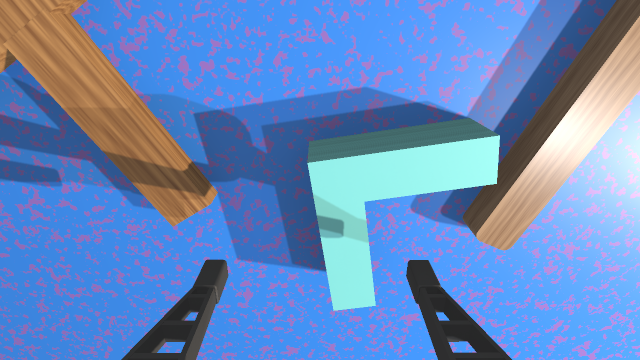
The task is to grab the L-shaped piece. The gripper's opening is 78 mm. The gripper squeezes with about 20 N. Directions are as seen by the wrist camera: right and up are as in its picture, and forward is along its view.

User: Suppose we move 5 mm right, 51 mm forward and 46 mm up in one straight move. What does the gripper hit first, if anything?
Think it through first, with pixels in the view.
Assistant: Path of the gripper's tip: (317, 268) to (326, 167)
Height above the table: 51 mm to -14 mm
After 55 mm, a finger hits the table at (410, 189).
Answer: The table

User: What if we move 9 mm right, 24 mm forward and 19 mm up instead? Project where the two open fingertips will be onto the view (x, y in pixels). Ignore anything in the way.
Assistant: (259, 218) and (412, 218)

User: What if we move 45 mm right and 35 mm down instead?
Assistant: (330, 348) and (509, 348)

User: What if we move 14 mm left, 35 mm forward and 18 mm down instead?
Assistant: (218, 285) and (363, 285)

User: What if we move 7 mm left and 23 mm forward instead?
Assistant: (225, 256) and (380, 256)
